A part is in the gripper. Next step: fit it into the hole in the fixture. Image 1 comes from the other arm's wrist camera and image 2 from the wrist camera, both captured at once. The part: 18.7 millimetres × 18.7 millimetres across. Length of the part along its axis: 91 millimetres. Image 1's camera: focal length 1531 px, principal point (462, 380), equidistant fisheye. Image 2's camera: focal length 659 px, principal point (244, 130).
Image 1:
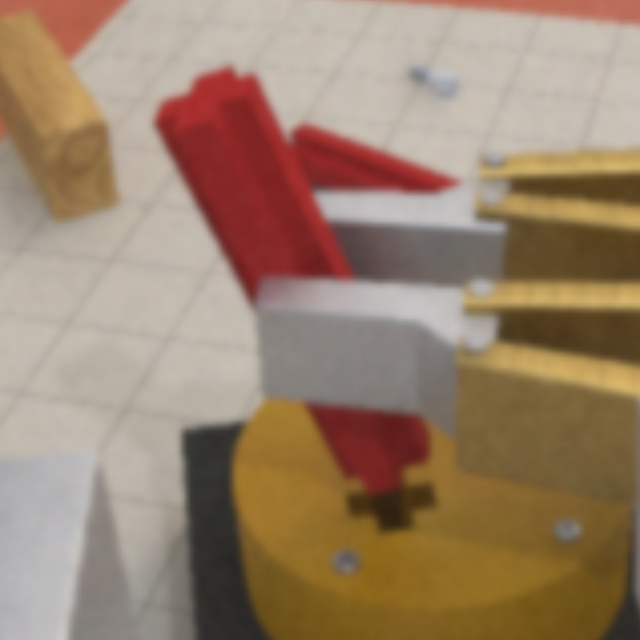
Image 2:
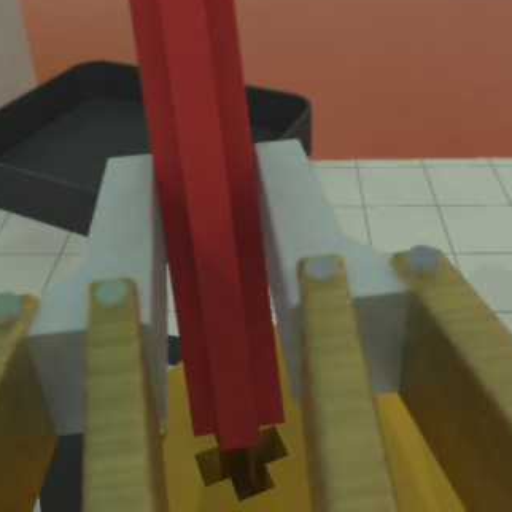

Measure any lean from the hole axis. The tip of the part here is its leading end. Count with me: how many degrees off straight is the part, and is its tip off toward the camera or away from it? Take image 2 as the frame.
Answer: 19 degrees, toward the camera.
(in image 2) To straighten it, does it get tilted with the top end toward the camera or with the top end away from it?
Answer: Top toward
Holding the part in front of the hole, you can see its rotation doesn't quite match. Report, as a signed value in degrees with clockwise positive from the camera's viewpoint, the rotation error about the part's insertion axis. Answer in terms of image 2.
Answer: +15 degrees
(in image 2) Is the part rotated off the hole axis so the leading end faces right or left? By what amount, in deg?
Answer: 3° right
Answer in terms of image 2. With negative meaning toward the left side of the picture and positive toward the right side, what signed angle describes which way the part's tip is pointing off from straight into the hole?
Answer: +3°
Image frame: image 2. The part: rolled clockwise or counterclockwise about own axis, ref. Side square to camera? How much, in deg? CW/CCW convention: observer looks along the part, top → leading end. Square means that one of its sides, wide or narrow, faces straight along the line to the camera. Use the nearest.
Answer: 1° clockwise
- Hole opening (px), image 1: (391, 500)
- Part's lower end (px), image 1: (388, 458)
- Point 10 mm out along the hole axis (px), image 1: (389, 465)
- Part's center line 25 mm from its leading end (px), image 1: (343, 371)
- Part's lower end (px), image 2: (238, 418)
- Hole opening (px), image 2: (241, 455)
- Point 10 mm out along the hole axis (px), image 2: (238, 425)
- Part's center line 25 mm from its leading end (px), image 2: (223, 307)
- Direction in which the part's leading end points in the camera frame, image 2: [0.12, 0.98, 0.18]
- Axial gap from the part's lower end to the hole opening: 12 mm
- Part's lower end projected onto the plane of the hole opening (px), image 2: (241, 454)
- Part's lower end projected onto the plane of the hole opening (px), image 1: (390, 500)
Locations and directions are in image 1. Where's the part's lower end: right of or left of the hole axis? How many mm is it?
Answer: 0 mm
